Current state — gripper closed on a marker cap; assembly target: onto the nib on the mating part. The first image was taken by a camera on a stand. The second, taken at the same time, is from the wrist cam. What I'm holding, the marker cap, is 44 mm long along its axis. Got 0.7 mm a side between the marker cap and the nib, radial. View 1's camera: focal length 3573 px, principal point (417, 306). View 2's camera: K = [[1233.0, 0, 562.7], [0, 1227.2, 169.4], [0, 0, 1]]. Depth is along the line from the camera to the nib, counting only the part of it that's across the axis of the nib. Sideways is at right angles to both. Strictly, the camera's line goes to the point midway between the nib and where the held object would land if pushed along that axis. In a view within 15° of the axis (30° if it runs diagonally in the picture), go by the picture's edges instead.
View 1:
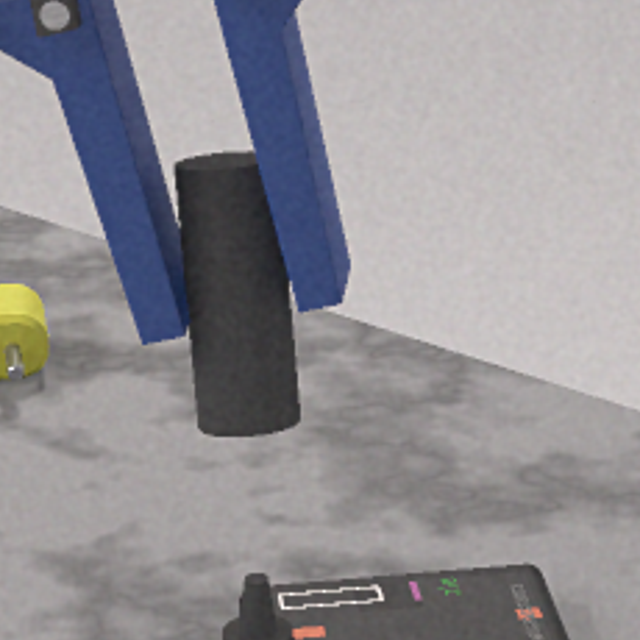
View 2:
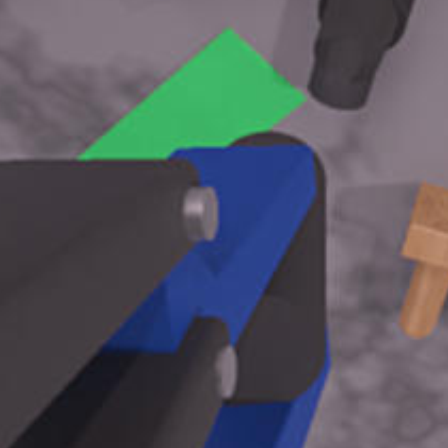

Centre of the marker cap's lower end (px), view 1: (249, 425)
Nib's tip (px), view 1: (256, 578)
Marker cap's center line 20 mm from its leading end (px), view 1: (238, 304)
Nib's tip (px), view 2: (336, 80)
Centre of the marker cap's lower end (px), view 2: (269, 180)
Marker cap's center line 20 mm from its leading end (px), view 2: (263, 250)
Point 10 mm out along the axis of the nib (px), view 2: (324, 110)
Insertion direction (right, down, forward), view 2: [0.04, -0.54, 0.84]
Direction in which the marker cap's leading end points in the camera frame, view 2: [-0.17, -0.46, 0.87]
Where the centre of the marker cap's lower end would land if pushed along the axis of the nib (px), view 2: (311, 82)
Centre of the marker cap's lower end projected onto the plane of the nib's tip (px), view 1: (255, 590)
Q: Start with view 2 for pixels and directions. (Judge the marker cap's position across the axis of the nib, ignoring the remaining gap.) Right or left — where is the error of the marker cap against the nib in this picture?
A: Left
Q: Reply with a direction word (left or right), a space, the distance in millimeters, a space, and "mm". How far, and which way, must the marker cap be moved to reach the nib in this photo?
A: right 3.8 mm
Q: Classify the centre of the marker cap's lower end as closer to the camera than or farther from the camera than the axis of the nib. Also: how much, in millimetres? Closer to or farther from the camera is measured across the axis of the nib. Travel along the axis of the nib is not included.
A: 2.1 mm farther
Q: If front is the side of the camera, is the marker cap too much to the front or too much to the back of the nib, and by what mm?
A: Too much to the back, 2.1 mm.
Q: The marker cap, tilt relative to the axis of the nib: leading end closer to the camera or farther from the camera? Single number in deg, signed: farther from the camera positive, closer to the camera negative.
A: 9
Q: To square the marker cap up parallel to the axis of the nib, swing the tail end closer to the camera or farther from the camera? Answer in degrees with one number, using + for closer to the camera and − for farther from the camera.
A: -9
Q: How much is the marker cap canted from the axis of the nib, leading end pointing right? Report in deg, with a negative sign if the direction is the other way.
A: -8
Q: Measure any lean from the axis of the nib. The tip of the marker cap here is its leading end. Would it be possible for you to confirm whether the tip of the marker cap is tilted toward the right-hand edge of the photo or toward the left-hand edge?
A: It is tilted toward the left-hand edge.
